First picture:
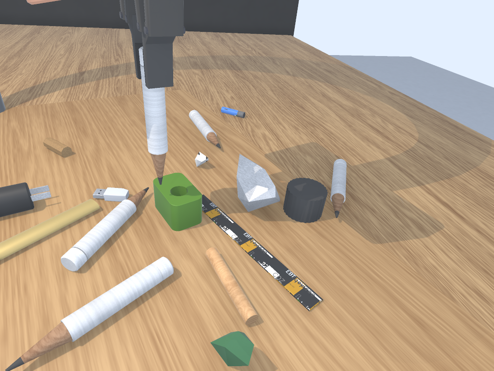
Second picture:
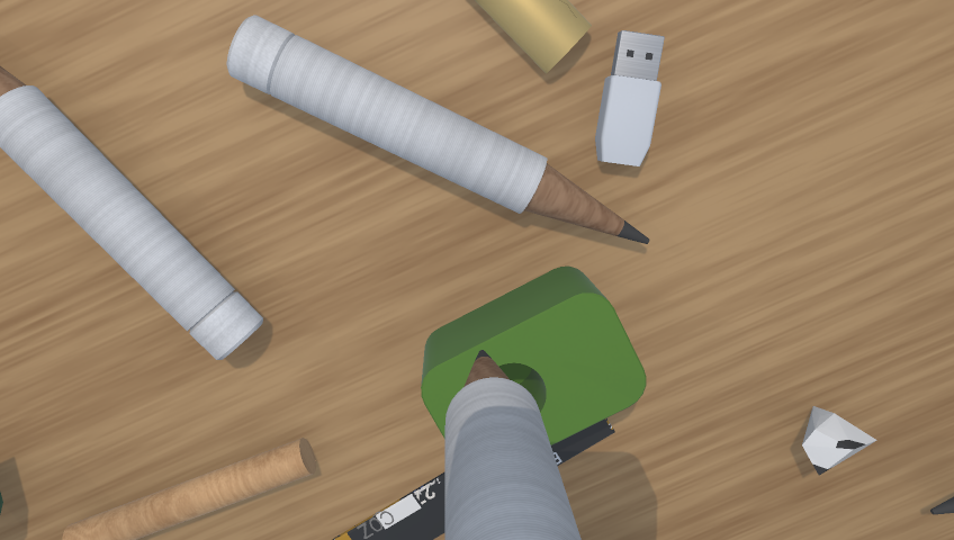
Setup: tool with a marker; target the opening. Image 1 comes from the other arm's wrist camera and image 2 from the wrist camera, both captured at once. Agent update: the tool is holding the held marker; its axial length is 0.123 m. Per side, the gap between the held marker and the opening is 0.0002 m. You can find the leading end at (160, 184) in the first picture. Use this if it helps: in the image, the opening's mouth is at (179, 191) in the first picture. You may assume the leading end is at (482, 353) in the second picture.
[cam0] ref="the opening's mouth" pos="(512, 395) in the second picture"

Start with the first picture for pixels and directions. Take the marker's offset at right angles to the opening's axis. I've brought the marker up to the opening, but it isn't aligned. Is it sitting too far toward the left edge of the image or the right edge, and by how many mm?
The left edge, 17.2 mm
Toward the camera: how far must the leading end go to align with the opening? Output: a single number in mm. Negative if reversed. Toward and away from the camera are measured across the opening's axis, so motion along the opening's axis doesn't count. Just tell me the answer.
-7.4
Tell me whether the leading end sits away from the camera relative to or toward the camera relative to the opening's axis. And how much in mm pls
Toward, 7.4 mm
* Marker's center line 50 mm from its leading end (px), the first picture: (157, 136)
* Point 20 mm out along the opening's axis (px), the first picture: (178, 174)
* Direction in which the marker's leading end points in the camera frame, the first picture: [-0.09, 0.82, 0.56]
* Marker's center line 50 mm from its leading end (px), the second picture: (498, 457)
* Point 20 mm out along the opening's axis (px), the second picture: (521, 429)
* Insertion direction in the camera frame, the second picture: [-0.05, -0.21, 0.98]
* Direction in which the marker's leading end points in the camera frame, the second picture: [-0.05, -0.21, 0.98]
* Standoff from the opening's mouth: 14.3 mm
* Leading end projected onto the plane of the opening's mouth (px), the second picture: (479, 334)
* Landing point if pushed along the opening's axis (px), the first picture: (161, 196)
